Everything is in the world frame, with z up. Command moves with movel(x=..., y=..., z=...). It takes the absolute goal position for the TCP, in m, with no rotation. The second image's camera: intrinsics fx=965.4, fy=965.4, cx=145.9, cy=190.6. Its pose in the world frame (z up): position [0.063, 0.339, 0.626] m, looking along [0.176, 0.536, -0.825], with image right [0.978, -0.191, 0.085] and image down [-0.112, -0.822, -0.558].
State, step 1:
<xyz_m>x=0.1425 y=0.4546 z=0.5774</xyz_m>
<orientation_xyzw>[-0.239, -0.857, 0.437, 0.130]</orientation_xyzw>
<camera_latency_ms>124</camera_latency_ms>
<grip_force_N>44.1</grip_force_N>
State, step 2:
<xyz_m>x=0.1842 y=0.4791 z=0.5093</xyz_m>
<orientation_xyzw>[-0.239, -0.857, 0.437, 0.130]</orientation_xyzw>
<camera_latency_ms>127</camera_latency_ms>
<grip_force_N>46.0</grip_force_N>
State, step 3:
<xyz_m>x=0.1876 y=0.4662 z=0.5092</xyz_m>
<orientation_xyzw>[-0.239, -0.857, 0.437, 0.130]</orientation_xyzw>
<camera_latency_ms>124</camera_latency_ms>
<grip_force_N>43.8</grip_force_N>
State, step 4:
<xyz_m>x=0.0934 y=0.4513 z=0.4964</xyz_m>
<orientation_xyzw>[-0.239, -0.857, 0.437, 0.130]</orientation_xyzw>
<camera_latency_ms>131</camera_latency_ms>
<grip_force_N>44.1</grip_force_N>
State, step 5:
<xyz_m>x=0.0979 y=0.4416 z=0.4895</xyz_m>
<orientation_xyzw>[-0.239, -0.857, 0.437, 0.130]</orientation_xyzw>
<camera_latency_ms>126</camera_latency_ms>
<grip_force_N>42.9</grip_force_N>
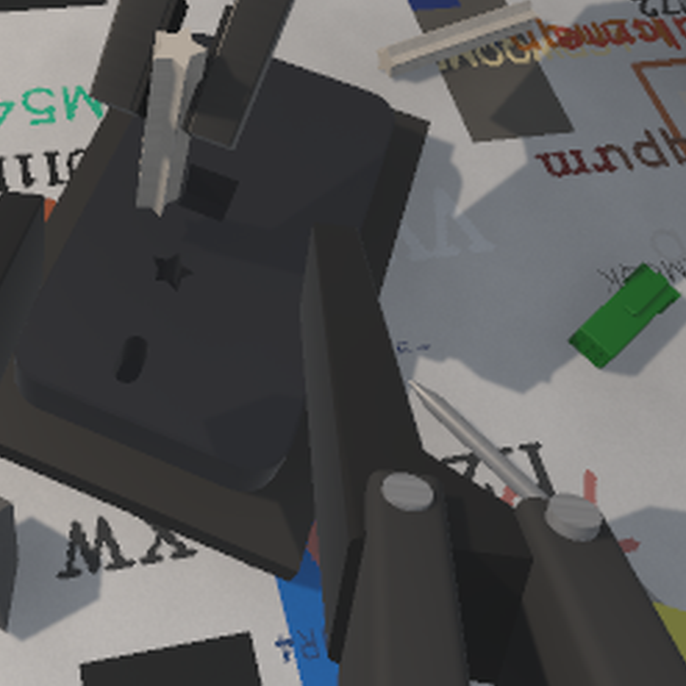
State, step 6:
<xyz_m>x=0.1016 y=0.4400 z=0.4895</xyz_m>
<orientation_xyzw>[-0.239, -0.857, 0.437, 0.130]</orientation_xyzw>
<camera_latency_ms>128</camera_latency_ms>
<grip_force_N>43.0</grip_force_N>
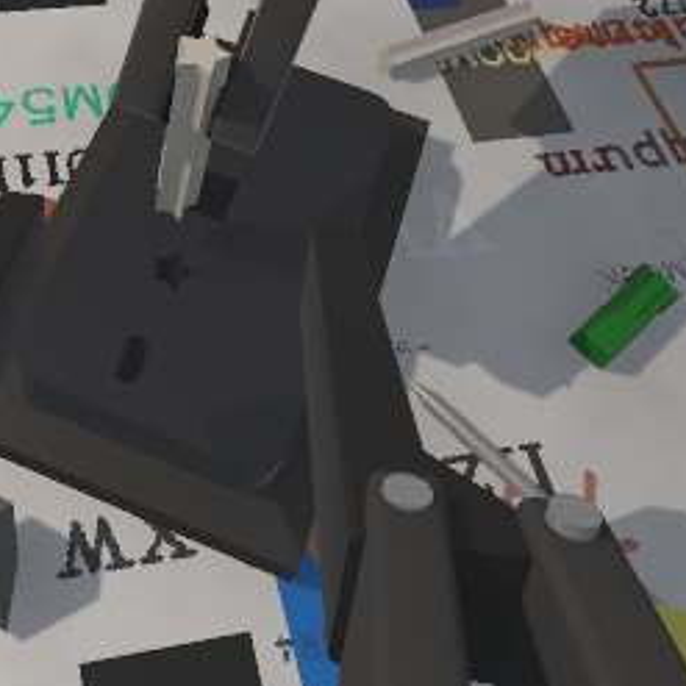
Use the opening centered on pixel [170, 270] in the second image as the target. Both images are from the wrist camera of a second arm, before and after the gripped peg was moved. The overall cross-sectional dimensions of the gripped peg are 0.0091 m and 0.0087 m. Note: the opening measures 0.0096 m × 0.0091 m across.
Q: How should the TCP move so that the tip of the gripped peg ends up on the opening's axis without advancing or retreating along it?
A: movel(x=0.0998, y=0.4294, z=0.4895)
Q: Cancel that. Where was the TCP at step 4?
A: x=0.0934 y=0.4513 z=0.4964
